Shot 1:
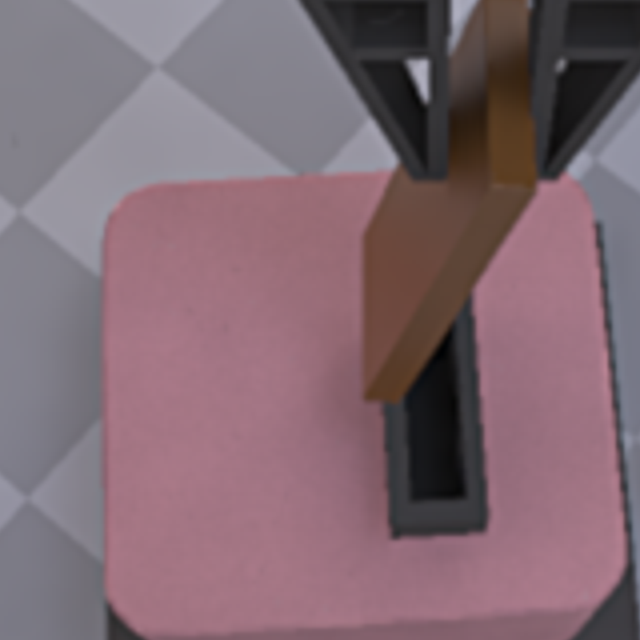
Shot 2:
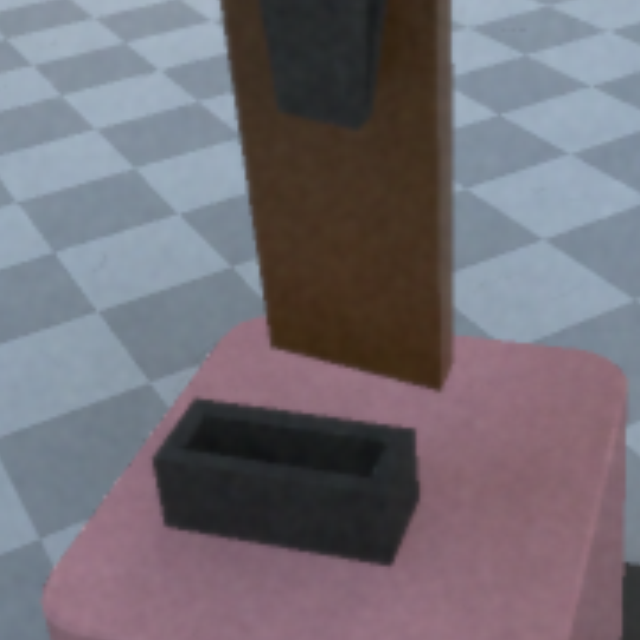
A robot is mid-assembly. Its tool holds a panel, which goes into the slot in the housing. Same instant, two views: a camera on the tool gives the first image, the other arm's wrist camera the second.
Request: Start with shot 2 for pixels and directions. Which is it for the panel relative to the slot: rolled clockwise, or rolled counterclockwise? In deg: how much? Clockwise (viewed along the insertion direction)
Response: 4 degrees clockwise

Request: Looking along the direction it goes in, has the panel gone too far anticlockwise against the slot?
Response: No

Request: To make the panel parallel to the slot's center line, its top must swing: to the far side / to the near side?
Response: Far side

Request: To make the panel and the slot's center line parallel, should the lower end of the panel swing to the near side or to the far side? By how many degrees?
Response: 15 degrees to the near side

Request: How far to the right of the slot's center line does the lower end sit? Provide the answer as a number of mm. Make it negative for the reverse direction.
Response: +8.9

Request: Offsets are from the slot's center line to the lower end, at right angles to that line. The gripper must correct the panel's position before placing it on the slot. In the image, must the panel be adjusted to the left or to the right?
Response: To the left

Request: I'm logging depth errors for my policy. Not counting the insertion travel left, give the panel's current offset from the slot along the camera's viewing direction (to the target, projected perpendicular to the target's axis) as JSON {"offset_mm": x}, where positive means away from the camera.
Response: {"offset_mm": 1.9}

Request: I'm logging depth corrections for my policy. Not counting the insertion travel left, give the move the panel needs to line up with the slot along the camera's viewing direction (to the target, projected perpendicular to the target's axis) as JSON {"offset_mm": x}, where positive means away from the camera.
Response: {"offset_mm": -1.9}

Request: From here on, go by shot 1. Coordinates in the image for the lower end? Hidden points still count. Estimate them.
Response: (378, 319)

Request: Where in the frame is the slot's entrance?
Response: (432, 405)

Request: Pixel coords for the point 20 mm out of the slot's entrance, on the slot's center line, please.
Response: (435, 355)

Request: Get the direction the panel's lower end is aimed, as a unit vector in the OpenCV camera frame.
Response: [-0.24, 0.41, 0.88]

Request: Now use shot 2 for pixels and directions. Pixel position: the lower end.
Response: (361, 356)

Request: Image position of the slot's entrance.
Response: (283, 443)

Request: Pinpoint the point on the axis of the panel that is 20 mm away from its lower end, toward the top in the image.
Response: (350, 217)

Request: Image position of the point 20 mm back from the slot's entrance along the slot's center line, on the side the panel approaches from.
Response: (262, 280)

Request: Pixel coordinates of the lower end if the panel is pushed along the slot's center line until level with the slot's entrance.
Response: (367, 422)

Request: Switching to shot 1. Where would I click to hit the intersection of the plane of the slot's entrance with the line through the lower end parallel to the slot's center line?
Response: (380, 341)
